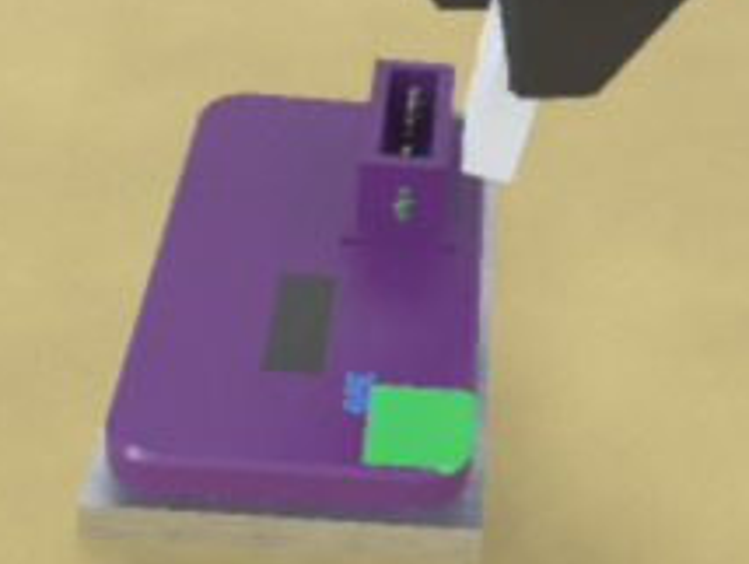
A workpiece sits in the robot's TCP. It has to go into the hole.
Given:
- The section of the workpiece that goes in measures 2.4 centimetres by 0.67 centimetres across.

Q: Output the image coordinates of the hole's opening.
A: (410, 111)

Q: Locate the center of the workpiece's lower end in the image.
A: (487, 139)

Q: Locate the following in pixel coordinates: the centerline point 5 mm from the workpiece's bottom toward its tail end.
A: (497, 108)

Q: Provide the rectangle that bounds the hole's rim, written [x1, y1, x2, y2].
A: [378, 67, 439, 158]

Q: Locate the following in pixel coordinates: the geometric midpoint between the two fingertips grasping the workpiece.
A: (508, 47)

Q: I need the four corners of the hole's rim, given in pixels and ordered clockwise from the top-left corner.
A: (390, 67), (439, 71), (431, 158), (378, 154)

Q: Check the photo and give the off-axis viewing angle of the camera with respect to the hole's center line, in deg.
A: 59°

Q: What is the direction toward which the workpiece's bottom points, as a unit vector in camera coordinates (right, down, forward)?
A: [-0.29, 0.89, 0.34]

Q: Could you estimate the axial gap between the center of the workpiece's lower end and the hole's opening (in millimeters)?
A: 2 mm

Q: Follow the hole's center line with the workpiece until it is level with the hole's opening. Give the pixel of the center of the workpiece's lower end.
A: (485, 154)

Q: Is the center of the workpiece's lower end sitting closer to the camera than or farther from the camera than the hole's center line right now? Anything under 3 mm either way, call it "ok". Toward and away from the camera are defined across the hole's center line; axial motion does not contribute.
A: closer

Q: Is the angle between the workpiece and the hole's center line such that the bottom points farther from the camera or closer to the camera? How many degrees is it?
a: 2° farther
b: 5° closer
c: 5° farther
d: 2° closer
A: b

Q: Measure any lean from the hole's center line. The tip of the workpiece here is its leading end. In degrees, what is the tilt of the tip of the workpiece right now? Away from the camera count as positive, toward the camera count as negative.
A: -5°

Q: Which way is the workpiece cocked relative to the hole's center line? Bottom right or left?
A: left

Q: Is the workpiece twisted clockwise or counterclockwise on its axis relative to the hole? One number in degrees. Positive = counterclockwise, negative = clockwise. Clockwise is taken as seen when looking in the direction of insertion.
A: 0
